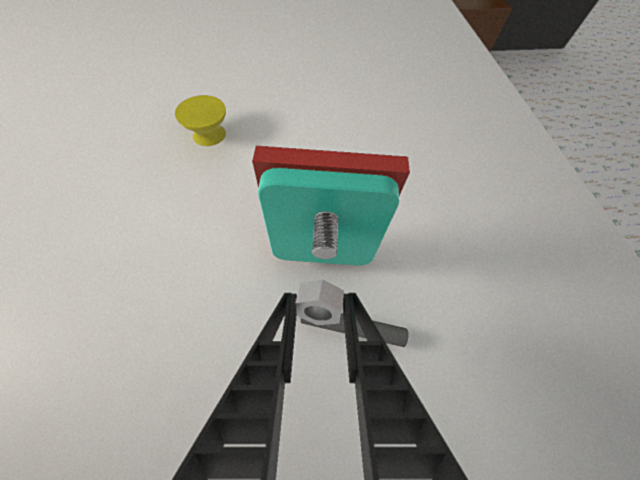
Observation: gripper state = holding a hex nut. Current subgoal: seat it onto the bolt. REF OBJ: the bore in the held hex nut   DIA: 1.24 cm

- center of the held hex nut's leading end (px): (322, 293)
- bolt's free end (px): (324, 253)
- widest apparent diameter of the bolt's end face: 25 px
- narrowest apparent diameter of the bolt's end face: 11 px
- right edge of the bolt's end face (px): (336, 254)
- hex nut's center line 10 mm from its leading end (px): (318, 313)
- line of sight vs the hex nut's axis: 59°
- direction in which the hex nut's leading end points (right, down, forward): [0.18, -0.73, 0.66]
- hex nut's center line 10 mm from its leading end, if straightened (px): (320, 315)
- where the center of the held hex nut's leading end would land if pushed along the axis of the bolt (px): (324, 257)

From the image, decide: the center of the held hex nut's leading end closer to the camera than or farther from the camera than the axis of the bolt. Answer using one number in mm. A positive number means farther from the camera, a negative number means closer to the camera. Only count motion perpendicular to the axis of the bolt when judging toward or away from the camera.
4.1

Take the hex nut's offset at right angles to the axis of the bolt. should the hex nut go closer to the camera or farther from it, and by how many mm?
closer to the camera, 4.1 mm

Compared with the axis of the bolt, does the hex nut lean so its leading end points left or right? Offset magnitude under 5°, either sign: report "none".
right

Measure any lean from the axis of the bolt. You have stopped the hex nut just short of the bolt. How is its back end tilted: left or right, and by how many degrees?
Left, 7°

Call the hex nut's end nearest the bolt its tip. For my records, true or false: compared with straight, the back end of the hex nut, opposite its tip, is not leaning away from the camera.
True

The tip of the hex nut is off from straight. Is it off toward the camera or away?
away
